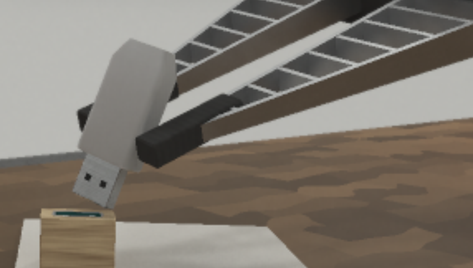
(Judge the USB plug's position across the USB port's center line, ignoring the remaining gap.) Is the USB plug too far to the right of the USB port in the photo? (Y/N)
Y
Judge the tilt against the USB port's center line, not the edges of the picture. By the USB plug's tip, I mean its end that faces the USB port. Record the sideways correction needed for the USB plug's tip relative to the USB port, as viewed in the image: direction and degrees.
Right, 20°
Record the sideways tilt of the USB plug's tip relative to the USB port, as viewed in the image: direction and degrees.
Left, 20°
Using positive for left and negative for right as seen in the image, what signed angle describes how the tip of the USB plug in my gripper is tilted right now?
20°
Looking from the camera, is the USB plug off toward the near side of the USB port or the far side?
Far side
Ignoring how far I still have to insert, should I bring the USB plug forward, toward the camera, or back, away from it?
I should bring it forward.
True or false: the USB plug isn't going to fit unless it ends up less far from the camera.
True
